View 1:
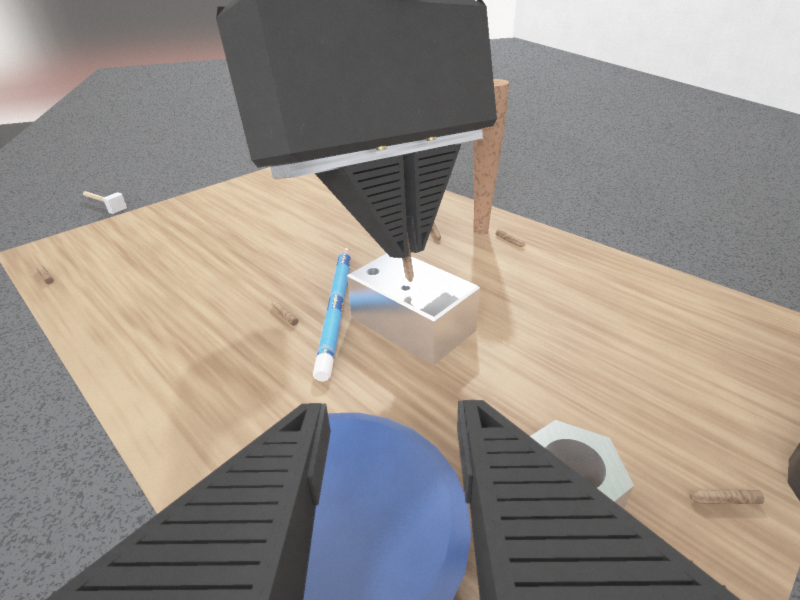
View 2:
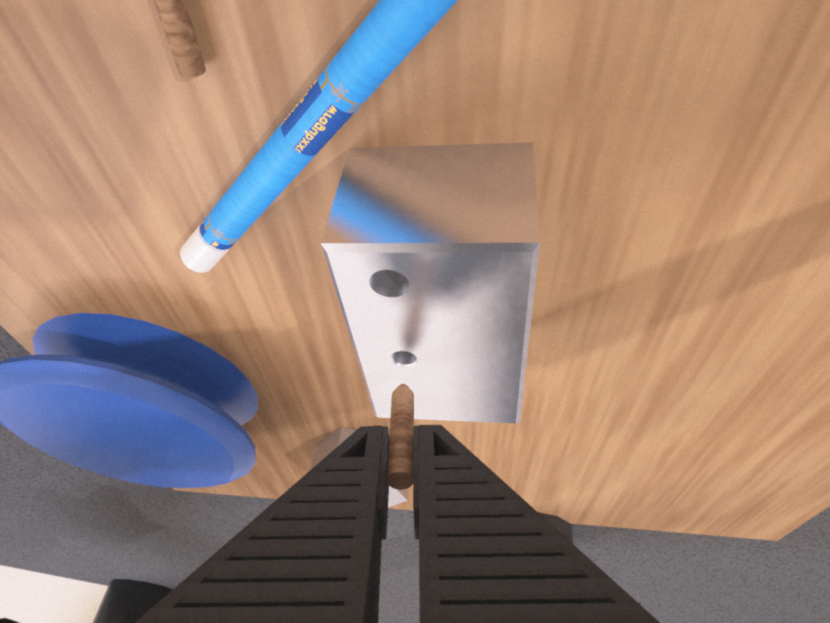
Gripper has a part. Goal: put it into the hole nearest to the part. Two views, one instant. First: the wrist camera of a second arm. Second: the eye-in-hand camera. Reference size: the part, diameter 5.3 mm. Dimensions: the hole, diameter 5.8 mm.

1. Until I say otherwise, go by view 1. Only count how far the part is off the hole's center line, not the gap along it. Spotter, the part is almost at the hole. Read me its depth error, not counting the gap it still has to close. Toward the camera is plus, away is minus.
+2.6 mm

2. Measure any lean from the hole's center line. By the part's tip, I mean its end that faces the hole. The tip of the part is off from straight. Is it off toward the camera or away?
toward

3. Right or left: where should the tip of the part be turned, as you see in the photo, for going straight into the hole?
left

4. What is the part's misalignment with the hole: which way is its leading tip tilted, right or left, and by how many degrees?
Right, 8 degrees

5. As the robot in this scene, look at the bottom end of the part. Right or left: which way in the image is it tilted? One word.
right

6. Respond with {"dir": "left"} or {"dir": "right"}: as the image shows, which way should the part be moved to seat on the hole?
{"dir": "left"}

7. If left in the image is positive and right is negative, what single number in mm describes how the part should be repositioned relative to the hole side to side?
+2.8 mm

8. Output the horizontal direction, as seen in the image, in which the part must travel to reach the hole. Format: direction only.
left
